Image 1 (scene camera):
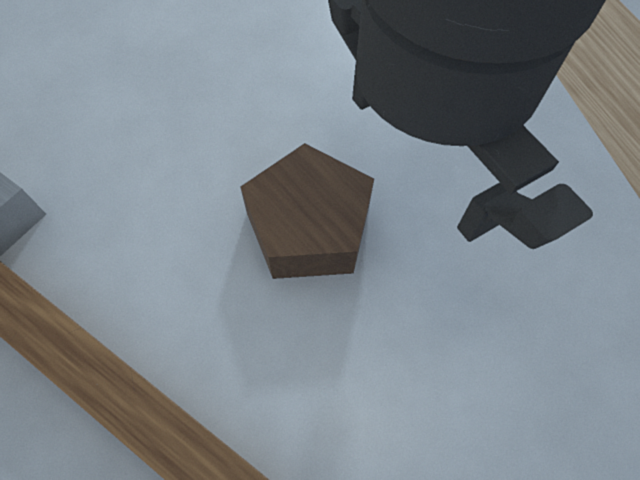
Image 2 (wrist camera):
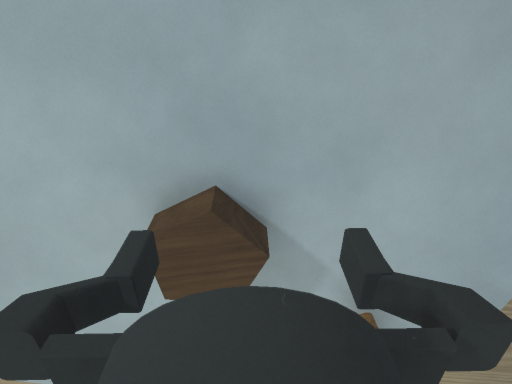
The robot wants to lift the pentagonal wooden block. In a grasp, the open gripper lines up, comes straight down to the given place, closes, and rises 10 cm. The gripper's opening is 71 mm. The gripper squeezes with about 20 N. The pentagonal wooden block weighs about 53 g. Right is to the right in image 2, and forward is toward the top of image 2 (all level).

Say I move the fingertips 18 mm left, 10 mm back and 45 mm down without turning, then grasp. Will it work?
No
